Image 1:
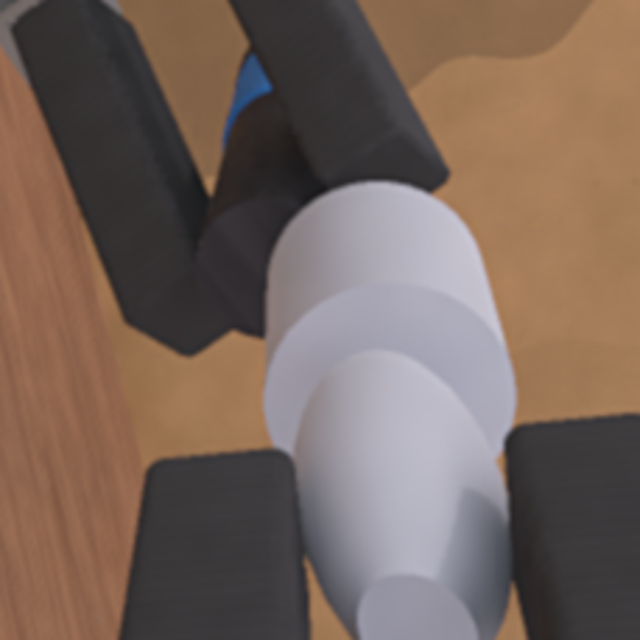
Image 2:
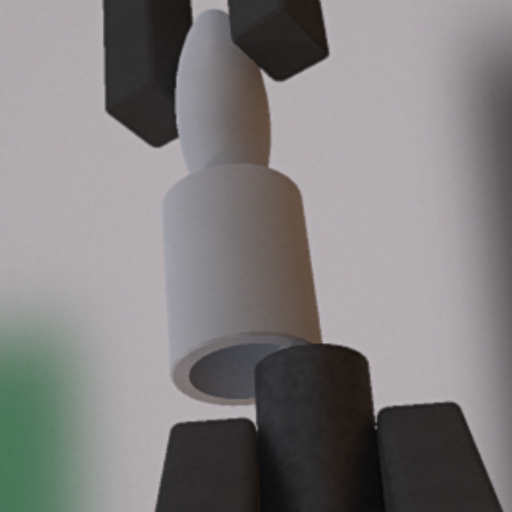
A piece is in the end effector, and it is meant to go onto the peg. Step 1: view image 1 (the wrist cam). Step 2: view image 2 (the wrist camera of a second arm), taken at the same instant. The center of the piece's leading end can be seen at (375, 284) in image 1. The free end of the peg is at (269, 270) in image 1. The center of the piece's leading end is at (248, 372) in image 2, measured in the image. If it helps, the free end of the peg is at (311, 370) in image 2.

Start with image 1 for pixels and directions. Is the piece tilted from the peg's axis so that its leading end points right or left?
left

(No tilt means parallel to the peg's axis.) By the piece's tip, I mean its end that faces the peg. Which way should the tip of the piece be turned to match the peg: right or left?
Right

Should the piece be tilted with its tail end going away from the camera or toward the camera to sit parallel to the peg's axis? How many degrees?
1° away

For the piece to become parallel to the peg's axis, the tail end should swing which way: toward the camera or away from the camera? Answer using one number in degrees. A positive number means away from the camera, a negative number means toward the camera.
+1
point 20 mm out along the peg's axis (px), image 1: (254, 363)
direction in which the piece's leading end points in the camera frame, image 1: [-0.02, -0.32, 0.95]
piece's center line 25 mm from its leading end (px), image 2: (231, 201)
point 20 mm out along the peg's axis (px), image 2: (299, 222)
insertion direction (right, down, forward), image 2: [0.07, 0.85, -0.52]
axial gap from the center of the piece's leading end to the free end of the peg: 3 mm
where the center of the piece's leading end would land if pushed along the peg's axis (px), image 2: (249, 396)
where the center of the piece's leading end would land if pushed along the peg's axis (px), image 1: (375, 272)

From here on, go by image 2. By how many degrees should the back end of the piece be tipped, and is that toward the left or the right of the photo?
3°, toward the right.

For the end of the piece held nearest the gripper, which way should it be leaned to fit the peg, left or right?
right
